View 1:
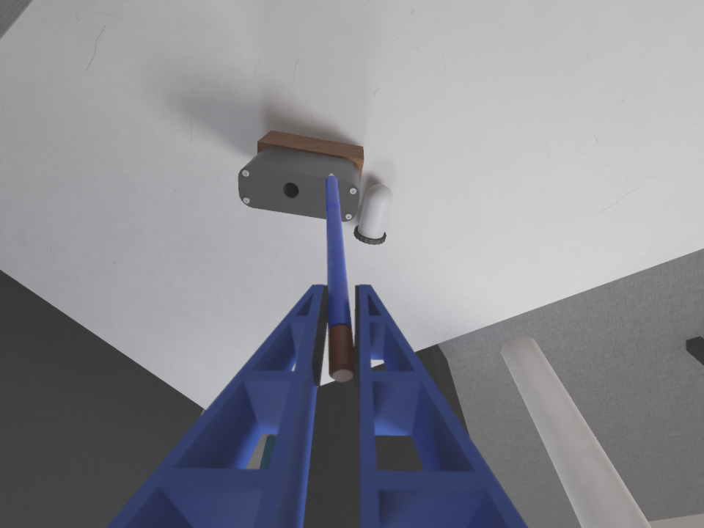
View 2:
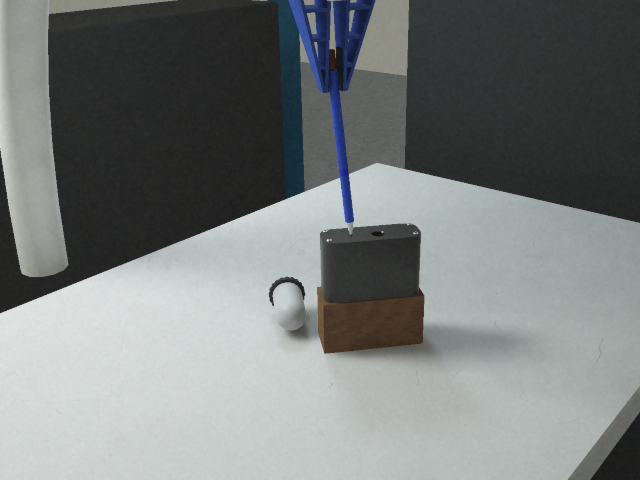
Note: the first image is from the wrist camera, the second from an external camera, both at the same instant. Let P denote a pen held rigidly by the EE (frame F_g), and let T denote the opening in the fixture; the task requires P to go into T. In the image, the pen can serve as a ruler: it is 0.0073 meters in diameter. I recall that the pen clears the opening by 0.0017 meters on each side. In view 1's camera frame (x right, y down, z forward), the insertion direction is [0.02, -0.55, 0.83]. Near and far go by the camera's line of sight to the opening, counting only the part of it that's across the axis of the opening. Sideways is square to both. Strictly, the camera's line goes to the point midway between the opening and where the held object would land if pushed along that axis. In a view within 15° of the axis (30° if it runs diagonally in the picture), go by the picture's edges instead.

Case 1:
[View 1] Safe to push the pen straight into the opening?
No. Tilt the pen's back end 6 deg left, pivoting on its leading end. Shift the pen 21 mm left and 25 mm to the far side. Then slide it straight in.
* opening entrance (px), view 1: (290, 190)
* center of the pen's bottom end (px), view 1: (331, 172)
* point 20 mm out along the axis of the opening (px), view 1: (284, 201)
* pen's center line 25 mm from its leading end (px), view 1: (331, 187)
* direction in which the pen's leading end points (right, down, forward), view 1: [-0.07, -0.59, 0.81]
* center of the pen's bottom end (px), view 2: (351, 237)
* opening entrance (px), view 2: (378, 233)
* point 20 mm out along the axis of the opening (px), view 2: (378, 211)
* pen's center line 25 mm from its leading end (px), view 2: (348, 209)
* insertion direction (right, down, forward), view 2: [0.02, 0.92, 0.39]
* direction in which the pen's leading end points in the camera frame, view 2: [0.12, 0.92, 0.38]
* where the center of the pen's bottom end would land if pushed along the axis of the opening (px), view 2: (351, 245)
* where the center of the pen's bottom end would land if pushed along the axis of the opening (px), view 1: (331, 169)

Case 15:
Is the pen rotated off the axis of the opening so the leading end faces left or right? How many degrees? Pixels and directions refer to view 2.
6 deg right

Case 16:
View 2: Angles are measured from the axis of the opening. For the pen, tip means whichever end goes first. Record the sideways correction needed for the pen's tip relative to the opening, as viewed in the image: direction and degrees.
Left, 6°
